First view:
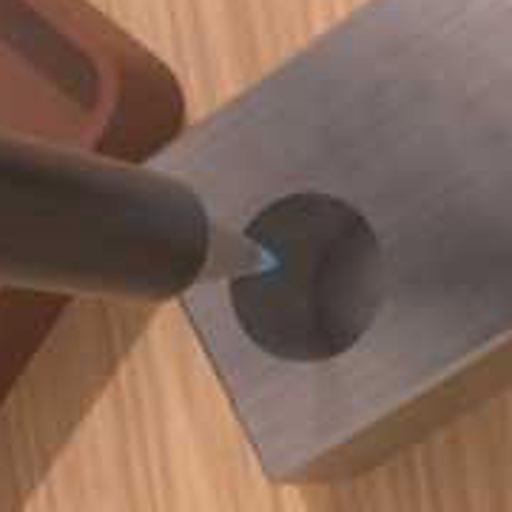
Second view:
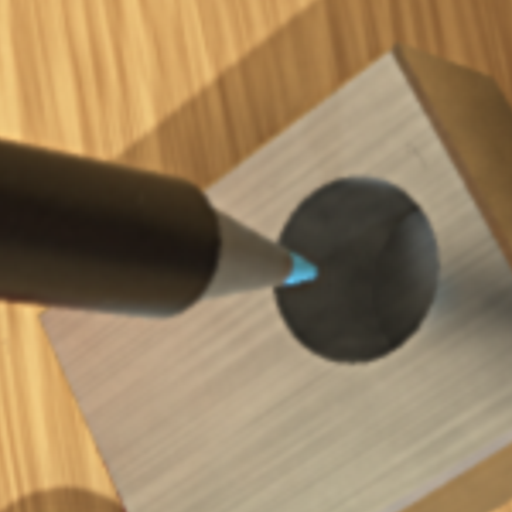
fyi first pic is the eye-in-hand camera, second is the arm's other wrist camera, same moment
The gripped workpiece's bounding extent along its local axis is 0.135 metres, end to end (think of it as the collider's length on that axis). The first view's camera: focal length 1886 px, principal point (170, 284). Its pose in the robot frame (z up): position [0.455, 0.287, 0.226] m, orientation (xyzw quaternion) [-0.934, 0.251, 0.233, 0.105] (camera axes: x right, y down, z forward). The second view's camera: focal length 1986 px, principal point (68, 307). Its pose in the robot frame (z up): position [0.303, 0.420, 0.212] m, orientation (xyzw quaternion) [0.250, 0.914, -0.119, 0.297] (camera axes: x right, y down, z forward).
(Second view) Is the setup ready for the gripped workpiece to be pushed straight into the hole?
Yes. It's lined up and straight, so guide it straight in.

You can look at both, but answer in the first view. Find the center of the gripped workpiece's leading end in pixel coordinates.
(271, 262)

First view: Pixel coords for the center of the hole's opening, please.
(305, 277)

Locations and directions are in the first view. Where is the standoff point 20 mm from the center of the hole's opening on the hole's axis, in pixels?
(226, 262)

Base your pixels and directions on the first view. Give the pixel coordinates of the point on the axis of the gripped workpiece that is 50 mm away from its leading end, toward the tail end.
(28, 213)

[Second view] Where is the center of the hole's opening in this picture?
(353, 269)

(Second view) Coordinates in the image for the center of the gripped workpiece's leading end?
(310, 271)

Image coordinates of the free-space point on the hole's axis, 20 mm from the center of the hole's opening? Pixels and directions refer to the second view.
(255, 252)

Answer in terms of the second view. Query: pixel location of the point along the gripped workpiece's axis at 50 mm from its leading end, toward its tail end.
(8, 221)

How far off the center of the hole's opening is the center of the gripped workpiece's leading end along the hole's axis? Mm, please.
9 mm

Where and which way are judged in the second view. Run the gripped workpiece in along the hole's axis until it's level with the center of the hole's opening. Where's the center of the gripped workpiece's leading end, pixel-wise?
(353, 278)

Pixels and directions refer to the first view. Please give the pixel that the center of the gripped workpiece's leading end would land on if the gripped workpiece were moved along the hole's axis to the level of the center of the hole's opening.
(305, 269)

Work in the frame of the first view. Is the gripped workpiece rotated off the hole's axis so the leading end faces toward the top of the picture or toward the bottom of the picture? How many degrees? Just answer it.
0°

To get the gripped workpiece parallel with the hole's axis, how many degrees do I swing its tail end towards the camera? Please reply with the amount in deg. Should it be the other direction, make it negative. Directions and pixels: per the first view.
0
